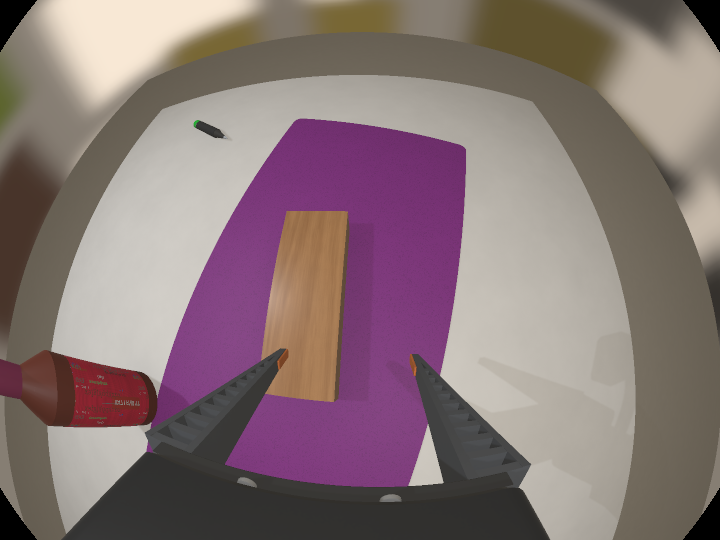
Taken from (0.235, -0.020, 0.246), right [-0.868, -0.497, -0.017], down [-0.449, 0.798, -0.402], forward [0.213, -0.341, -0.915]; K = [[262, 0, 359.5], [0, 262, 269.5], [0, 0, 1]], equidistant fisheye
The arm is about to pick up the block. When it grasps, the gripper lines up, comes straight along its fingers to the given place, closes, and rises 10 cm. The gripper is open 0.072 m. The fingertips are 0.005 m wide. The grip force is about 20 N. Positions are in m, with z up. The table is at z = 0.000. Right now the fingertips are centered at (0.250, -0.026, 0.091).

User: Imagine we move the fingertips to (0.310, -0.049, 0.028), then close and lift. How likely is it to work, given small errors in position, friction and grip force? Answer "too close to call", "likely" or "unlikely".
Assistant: likely
